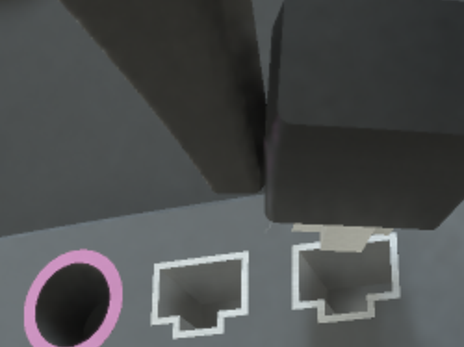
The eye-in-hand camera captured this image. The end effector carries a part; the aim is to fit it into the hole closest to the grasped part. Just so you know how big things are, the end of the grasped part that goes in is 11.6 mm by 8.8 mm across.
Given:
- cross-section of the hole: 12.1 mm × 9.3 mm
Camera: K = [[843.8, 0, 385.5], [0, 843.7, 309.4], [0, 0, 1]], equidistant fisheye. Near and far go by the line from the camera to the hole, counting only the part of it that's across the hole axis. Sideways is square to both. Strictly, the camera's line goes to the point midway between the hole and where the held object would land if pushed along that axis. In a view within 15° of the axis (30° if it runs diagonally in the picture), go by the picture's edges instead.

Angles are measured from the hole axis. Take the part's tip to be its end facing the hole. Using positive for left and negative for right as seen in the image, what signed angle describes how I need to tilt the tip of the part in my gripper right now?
-10°
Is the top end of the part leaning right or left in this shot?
Right.
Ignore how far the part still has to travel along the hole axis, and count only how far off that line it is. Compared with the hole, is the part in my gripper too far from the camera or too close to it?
It's too far from the camera.
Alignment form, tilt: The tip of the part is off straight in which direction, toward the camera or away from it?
The tip is off straight by 20° away from the camera.
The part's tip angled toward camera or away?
away
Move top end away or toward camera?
away
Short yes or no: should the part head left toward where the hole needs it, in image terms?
Yes
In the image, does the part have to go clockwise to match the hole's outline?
No.
